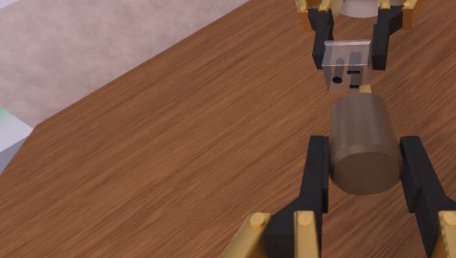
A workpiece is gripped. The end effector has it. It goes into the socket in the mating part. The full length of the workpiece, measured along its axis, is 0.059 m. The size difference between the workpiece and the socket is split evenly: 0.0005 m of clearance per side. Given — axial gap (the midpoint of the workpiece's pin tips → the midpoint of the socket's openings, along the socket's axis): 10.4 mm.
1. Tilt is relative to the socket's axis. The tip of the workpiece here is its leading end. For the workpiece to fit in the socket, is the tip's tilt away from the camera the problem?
Yes
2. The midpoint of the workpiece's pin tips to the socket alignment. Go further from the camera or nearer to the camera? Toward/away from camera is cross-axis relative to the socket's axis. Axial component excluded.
nearer
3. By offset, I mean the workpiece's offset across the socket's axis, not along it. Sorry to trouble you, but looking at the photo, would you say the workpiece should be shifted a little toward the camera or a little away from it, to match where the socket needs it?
toward
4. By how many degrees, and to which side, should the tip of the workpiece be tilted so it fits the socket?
7.0° to the right
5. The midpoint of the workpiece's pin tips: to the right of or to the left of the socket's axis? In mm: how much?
7.3 mm right
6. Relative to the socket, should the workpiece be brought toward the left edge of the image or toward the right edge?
It should be brought toward the left edge.
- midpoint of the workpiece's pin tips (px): (356, 95)
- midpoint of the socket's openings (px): (346, 80)
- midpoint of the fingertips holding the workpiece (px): (363, 148)
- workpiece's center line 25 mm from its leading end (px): (360, 122)
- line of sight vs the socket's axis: 45.4°
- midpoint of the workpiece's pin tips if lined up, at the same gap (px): (344, 92)
